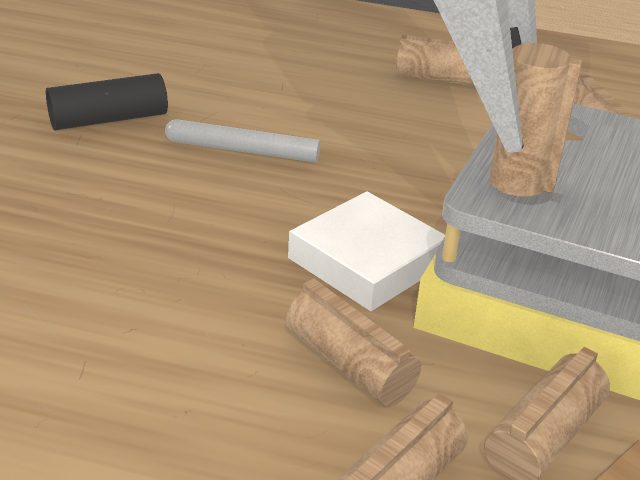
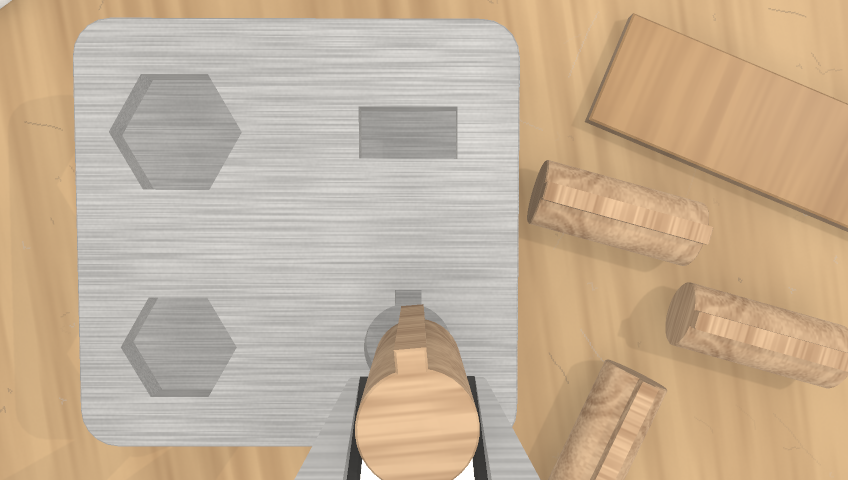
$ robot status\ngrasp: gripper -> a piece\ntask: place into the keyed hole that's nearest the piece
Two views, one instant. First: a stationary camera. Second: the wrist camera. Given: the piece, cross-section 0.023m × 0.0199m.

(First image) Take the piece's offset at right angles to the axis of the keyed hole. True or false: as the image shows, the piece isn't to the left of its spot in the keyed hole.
False
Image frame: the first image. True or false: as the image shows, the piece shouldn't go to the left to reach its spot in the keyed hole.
True
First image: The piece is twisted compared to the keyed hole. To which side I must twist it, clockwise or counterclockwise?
Clockwise
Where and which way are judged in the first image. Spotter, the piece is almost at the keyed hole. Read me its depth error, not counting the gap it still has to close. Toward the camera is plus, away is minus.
+1.9 mm
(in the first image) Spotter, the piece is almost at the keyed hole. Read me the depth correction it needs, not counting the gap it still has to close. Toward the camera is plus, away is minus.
-1.9 mm
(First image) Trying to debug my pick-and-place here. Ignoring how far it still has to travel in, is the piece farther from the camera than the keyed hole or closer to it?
Closer
